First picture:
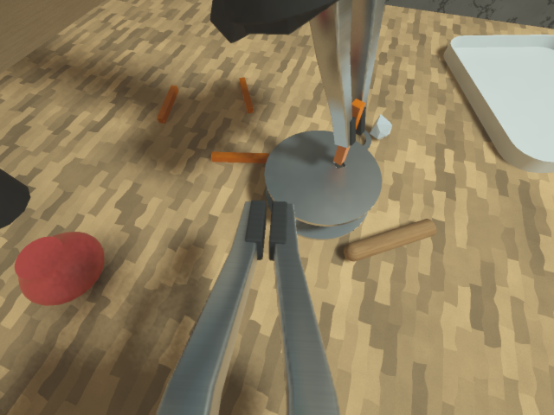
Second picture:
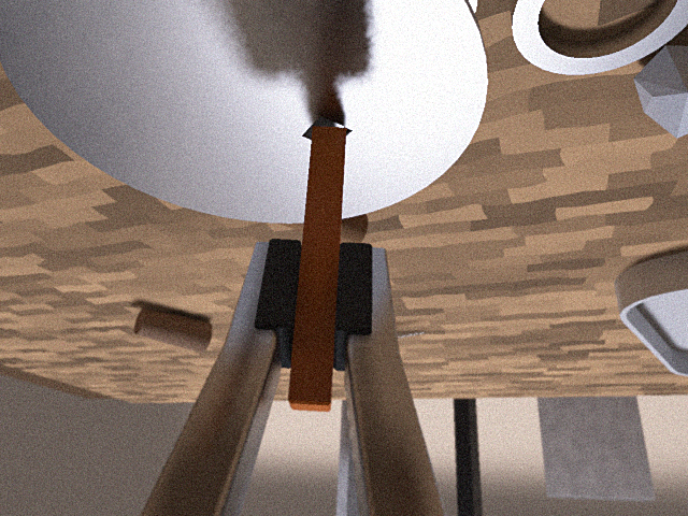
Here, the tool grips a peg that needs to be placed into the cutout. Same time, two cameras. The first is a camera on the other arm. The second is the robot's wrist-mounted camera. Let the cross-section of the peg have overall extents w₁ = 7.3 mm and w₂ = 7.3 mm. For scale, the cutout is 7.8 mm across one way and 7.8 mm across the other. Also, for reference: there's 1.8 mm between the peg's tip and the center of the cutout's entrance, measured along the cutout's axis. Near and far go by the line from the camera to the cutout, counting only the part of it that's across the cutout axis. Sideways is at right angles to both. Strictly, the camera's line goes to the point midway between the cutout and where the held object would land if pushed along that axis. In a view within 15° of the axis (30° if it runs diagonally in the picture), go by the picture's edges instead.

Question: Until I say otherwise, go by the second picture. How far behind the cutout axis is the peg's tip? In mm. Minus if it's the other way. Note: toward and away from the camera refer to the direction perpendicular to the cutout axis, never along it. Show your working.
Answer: The second picture: tip at (329,136), cutout at (326,133)
The first picture: tip at (338,161), cutout at (339,163)
Let g be the gap along the axis, d the offset away from the second picture's camera, and s the offset to the right in the second picture
s ≈ 0.7 mm
In the second picture it looks 0.5 mm out along the axis: 0.79 g + 0.62 d = 0.5
In the first picture it looks -1.1 mm across the axis (right is positive): 0.93 d + 0.36 s = -1.1
Solving: g = 1.8 mm, d = -1.5 mm
=> -1.5

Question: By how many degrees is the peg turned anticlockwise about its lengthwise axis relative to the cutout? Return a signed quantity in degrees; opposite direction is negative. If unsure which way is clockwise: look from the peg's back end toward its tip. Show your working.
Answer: Across its tip, its midline runs from (315,135) to (344,136)
Matched to the cutout, that would run from (317,130) to (341,141)
So it's rolled about 31° anticlockwise
=> +31

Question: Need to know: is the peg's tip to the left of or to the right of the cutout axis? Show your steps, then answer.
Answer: Tip at (329,136), cutout at (326,133)
Gap along the axis ≈ 1.8 mm
Pushed straight in, it lands at (330,129)
Its miss has a component of 3.1 px to the right
Scale that way ≈ 4.49 px/mm
Offset = 3.1 / 4.49 = 0.7 mm
=> right

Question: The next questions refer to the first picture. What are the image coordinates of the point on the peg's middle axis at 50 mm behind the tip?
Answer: (354,113)

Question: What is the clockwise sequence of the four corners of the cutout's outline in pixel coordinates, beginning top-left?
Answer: (333,161), (341,159), (345,166), (337,168)

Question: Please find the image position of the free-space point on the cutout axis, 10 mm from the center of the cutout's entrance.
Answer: (341,156)

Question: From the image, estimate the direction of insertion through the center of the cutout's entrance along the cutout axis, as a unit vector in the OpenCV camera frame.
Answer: [0.01, 0.49, 0.87]

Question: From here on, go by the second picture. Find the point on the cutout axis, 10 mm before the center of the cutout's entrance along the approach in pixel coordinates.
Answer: (323,170)

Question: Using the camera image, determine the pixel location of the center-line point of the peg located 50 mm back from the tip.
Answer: (313,359)

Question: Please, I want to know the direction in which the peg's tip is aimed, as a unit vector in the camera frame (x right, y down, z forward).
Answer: [0.06, -0.90, 0.43]

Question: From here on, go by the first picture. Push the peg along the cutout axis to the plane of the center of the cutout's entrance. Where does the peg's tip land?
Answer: (338,162)

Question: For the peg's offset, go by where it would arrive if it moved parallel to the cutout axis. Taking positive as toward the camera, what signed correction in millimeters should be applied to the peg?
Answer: +1.2 mm

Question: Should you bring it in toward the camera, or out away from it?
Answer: In toward the camera
